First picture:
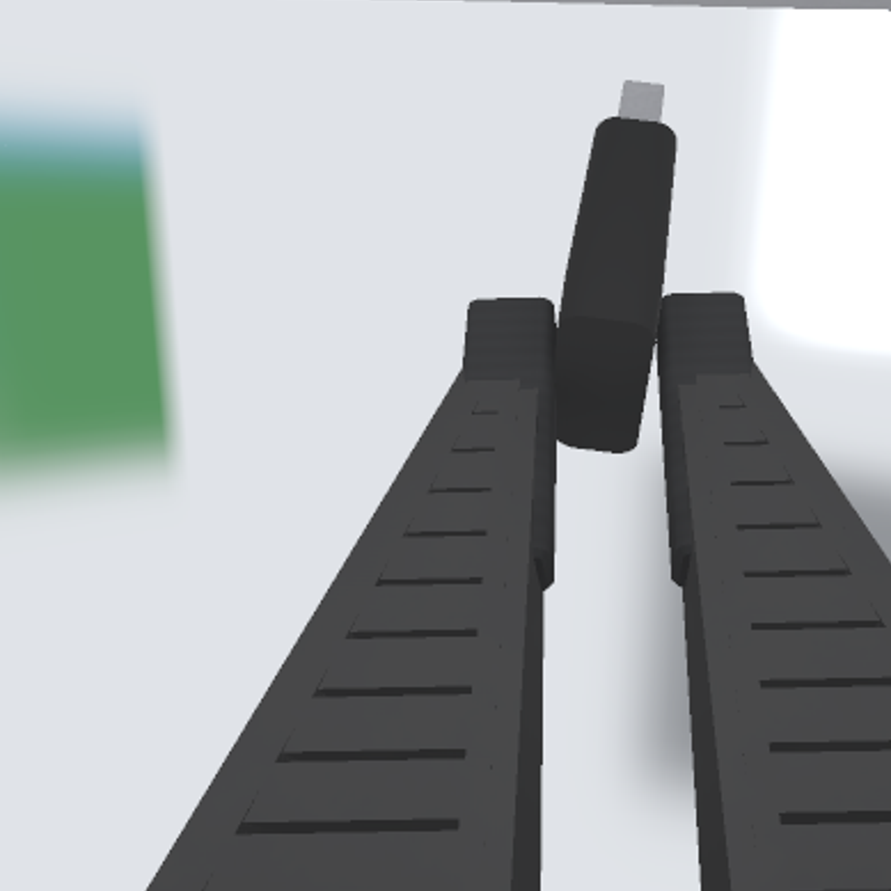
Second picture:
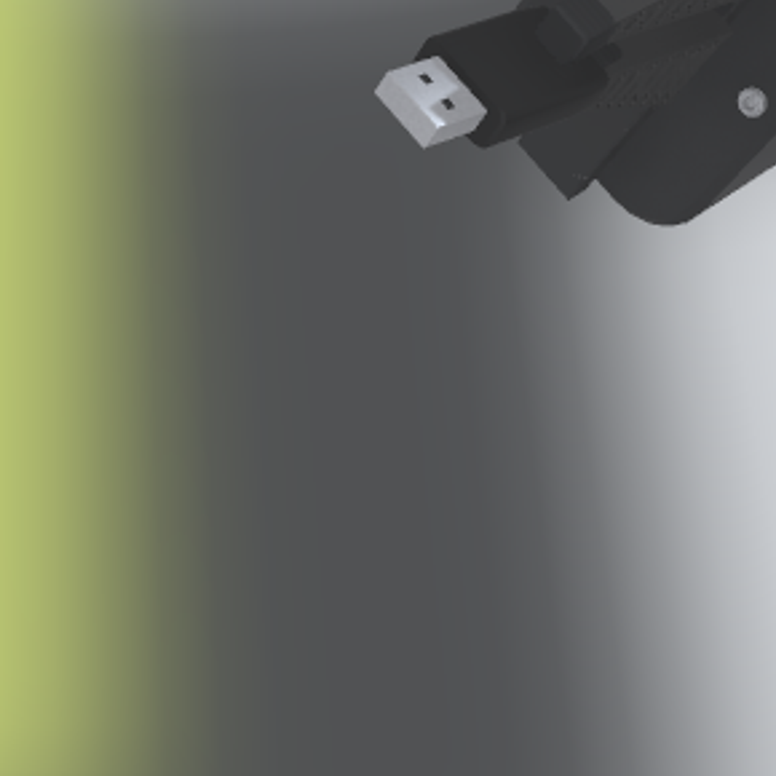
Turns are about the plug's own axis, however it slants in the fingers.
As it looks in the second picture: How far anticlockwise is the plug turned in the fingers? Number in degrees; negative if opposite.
5
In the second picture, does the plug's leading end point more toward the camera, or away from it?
toward
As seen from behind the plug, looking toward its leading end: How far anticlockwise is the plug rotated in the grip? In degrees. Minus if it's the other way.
-5
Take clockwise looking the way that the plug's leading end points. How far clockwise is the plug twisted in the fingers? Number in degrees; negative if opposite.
5
